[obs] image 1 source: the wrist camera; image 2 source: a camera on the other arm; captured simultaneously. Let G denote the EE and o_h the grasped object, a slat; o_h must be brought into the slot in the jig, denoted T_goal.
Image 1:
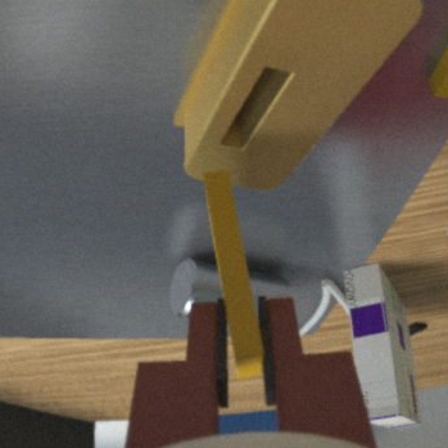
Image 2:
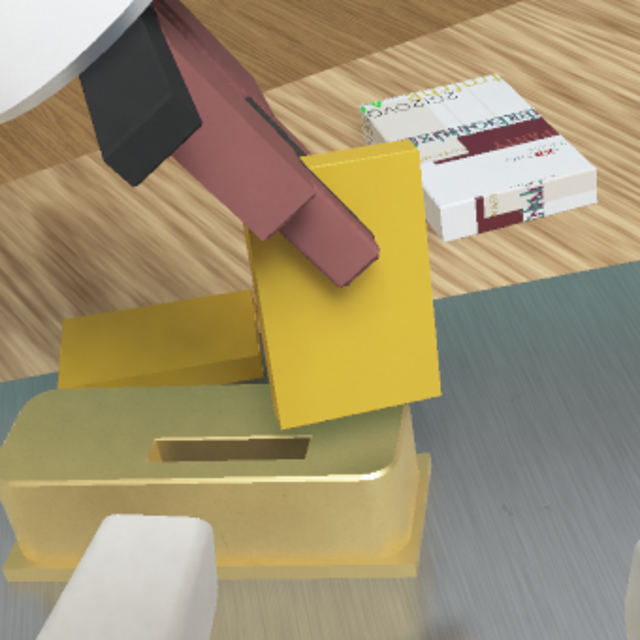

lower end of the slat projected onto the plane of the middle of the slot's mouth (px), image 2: (365, 445)
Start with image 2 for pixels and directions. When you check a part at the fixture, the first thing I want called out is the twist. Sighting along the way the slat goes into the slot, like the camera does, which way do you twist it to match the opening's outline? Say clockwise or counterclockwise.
clockwise
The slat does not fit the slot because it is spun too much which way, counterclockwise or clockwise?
counterclockwise
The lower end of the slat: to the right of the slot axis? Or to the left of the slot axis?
right
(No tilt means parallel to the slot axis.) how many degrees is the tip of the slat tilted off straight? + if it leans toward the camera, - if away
+8°
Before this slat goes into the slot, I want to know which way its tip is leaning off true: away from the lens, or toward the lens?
Toward the lens
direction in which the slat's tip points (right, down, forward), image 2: [0.06, 0.84, 0.55]
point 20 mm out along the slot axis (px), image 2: (209, 369)
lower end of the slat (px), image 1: (218, 199)
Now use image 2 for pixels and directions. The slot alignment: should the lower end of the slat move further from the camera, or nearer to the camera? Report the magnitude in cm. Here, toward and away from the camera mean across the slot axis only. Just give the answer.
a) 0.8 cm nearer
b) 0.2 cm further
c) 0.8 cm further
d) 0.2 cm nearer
c
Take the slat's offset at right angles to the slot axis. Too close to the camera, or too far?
Too close.
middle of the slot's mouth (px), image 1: (252, 112)
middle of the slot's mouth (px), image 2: (228, 448)
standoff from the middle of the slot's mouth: 1.0 cm
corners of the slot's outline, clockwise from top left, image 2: (155, 439), (310, 436), (304, 457), (147, 460)
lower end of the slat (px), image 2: (358, 405)
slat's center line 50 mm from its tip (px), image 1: (248, 365)
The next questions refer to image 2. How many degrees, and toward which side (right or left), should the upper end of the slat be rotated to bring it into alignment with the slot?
2° to the left
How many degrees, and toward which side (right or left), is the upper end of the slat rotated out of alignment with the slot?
2° to the right
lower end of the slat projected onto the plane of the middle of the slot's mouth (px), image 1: (217, 170)
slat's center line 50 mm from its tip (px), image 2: (327, 162)
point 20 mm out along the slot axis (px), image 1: (257, 174)
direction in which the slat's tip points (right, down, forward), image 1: [-0.17, -0.91, 0.37]
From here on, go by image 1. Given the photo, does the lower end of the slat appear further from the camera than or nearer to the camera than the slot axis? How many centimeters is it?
further, 2.6 cm
